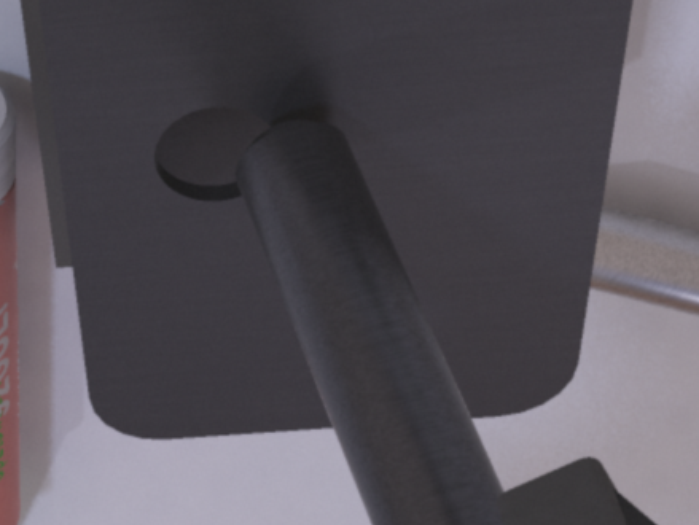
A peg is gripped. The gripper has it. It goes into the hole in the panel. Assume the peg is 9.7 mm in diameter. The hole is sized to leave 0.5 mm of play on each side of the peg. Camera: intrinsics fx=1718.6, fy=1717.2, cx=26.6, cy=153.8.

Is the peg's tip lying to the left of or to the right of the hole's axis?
Right
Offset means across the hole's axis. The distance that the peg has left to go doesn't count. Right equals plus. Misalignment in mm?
5.7 mm
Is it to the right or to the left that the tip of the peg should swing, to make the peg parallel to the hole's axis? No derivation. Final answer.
Right
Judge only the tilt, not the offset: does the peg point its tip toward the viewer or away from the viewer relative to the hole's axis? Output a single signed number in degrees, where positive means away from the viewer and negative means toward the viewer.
-15.2
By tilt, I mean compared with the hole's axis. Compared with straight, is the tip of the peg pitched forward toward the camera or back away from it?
The tip is pitched forward toward the camera.
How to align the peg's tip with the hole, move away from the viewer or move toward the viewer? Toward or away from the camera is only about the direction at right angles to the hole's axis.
Away
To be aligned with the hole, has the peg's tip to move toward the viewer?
No
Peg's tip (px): [284, 144]
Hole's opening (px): [216, 155]
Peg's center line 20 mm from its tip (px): [369, 347]
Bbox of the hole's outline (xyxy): [154, 106, 278, 201]
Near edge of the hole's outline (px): [208, 107]
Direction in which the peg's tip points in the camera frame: [-0.24, -0.78, 0.58]
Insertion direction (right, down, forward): [0.00, -0.65, 0.76]
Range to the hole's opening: 14.7 cm
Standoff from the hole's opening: 2.1 mm
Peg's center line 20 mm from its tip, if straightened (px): [315, 318]
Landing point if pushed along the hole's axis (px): [281, 128]
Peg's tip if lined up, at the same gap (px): [218, 171]
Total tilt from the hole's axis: 18.8 deg
